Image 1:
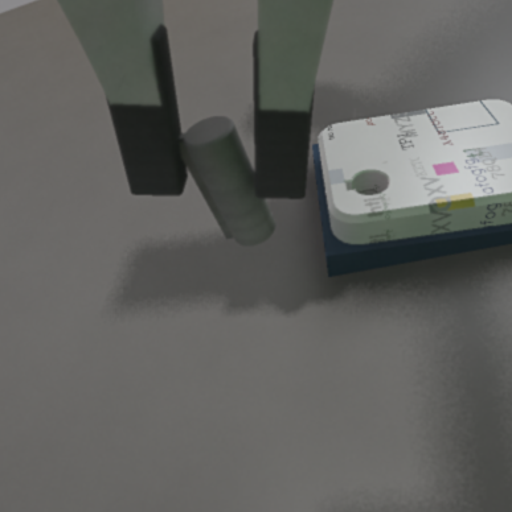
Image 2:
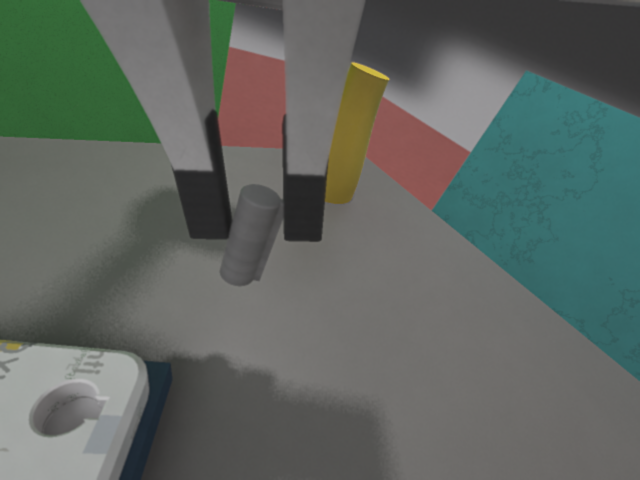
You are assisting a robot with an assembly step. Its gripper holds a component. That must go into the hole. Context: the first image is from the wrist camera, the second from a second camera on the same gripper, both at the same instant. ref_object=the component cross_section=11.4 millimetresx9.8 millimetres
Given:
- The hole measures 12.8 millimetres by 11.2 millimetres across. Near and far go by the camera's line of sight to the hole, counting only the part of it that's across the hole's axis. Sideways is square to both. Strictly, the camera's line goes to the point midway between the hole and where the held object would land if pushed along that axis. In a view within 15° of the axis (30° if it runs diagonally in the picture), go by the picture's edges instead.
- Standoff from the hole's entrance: 16.4 mm
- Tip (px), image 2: (237, 274)
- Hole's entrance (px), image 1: (369, 181)
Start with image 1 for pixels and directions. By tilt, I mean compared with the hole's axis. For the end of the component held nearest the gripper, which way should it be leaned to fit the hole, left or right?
right
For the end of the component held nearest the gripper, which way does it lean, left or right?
left
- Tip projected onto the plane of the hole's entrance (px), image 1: (269, 276)
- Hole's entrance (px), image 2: (66, 406)
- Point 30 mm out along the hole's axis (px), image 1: (364, 91)
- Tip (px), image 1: (255, 230)
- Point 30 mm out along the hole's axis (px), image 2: (26, 324)
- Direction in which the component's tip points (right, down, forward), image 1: [0.24, 0.73, 0.64]
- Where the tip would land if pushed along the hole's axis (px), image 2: (231, 310)
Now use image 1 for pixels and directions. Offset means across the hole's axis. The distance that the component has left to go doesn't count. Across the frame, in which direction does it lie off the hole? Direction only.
left
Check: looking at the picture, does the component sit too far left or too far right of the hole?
Too far left
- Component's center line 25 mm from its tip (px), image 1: (212, 140)
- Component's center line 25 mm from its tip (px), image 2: (259, 203)
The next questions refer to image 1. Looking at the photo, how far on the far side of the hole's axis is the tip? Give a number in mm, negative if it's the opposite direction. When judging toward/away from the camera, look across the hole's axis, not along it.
-30.5
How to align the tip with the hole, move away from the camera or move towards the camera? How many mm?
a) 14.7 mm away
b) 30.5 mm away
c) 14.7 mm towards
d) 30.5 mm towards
b
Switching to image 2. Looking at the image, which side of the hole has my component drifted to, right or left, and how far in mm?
Right, 39.2 mm
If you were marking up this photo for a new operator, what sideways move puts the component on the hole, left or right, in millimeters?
Left, 39.2 mm
